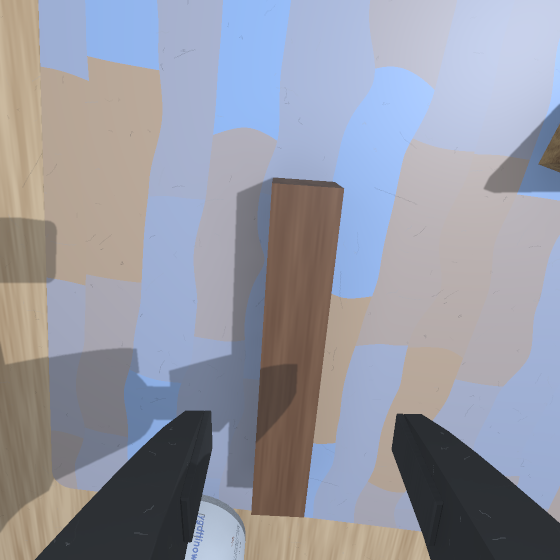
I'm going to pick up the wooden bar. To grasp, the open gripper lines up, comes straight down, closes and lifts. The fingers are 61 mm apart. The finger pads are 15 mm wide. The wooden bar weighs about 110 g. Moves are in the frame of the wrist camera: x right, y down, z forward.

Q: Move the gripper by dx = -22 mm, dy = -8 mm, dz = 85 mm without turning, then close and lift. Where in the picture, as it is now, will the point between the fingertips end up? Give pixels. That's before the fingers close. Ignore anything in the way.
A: (254, 356)

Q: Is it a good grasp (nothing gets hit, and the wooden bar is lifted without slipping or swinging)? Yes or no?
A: No

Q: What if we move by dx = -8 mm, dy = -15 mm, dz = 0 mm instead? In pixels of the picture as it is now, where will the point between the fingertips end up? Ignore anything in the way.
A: (279, 385)

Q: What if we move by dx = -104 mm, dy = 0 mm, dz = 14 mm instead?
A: (22, 415)

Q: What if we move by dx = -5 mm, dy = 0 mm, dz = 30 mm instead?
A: (286, 402)

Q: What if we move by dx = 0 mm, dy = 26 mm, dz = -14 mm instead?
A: (305, 533)

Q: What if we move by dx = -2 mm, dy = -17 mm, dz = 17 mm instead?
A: (295, 367)

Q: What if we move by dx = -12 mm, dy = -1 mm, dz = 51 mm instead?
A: (270, 386)

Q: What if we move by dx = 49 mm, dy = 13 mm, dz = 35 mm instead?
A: (413, 429)
